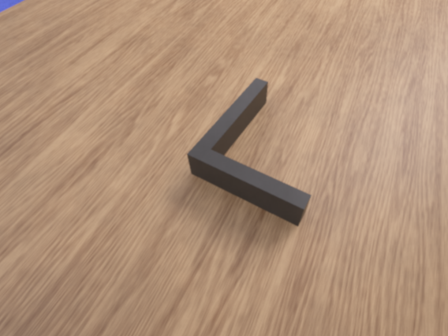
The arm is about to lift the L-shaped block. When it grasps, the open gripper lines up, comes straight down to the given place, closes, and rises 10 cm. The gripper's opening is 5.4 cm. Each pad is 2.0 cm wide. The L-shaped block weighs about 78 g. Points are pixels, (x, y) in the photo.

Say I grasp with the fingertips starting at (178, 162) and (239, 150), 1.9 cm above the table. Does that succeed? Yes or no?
Yes
